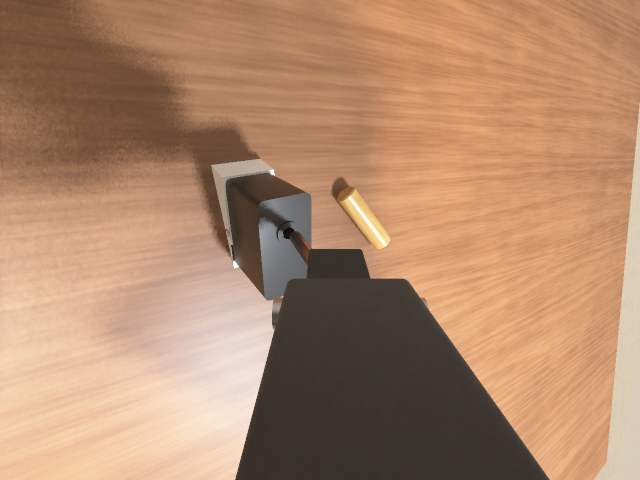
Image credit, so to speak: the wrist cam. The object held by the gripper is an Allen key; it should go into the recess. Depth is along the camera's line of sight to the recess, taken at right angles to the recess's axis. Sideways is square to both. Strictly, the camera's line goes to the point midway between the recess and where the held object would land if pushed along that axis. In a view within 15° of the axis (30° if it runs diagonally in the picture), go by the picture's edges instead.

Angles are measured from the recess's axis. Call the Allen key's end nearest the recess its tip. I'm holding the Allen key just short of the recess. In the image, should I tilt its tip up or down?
Down
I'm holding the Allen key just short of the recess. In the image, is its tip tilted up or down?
Up
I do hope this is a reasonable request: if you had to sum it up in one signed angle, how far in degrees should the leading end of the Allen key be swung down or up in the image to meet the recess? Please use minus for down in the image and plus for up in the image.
-8°
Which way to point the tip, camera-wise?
Toward the camera.
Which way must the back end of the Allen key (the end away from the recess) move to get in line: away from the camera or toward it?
Away from the camera
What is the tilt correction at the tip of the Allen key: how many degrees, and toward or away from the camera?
10° toward the camera
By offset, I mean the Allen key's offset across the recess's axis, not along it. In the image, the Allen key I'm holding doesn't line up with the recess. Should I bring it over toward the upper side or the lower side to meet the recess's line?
lower
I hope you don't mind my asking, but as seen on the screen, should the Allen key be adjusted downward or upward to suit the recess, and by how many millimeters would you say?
Downward, 1 mm
